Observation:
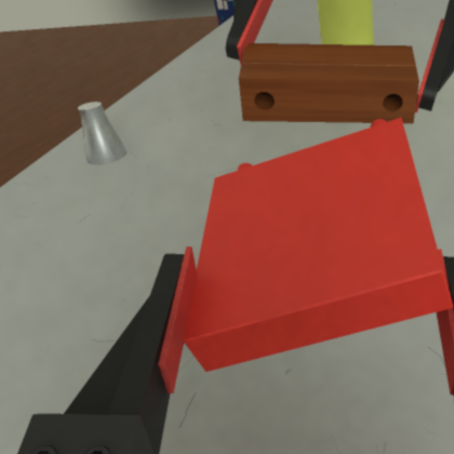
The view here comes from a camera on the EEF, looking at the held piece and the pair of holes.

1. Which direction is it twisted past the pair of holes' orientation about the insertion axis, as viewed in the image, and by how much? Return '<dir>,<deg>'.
counterclockwise,20
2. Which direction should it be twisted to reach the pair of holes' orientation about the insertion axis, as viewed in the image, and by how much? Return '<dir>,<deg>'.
clockwise,20
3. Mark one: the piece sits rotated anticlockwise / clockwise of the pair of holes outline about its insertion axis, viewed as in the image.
anticlockwise
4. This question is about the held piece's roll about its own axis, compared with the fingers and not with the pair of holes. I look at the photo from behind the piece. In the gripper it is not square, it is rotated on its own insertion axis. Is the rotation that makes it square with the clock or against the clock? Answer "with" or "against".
with
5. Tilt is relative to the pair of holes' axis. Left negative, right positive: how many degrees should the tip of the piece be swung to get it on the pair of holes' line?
2°
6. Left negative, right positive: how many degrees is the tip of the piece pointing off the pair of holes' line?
-2°
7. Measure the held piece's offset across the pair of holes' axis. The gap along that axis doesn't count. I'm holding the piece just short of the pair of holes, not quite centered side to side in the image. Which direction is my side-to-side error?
Leftward.
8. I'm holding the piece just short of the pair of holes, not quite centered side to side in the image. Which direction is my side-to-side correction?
Rightward.
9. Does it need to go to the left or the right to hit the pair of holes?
right
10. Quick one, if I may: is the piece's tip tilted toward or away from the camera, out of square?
Away
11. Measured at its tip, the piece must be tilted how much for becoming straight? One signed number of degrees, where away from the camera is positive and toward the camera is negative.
-6°
